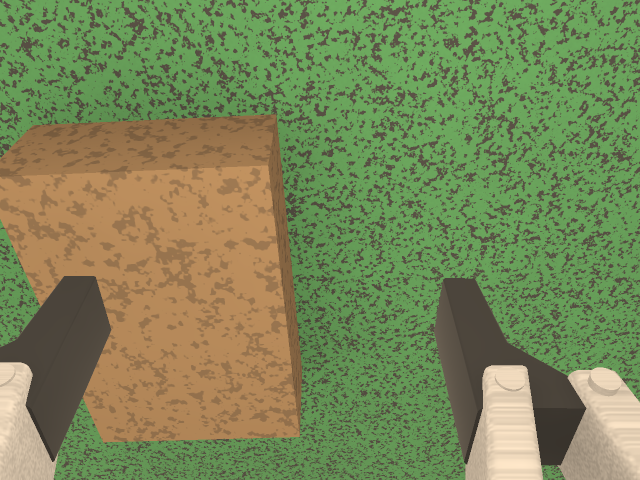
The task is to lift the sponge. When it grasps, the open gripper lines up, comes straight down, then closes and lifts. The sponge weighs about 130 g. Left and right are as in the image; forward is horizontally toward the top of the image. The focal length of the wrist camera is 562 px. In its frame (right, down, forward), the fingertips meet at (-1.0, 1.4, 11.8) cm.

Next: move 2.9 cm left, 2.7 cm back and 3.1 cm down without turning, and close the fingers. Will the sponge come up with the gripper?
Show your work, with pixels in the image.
Open fingertips: (55, 299) and (303, 301)
Their height above the table: 1.5 cm
Way in: clear.
The fingers overlap it by 1.2 cm from their tips.
Width at the pads: 6.2 cm
Once gripped, the pads press on it head-on.
Weight: about 130 g
Center of mass: (179, 297), 0.0 cm horizontally from the middle of where it's gripped
The pads can hold that.
Answer: Yes

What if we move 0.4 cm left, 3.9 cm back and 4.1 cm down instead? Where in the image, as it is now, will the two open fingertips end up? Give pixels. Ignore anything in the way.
(160, 306) and (387, 308)

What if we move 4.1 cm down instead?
(152, 199) and (412, 201)

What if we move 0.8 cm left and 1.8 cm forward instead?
(39, 236) and (405, 238)

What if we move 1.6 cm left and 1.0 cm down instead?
(46, 273) and (358, 275)

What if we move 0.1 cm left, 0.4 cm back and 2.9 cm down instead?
(141, 236) and (415, 238)
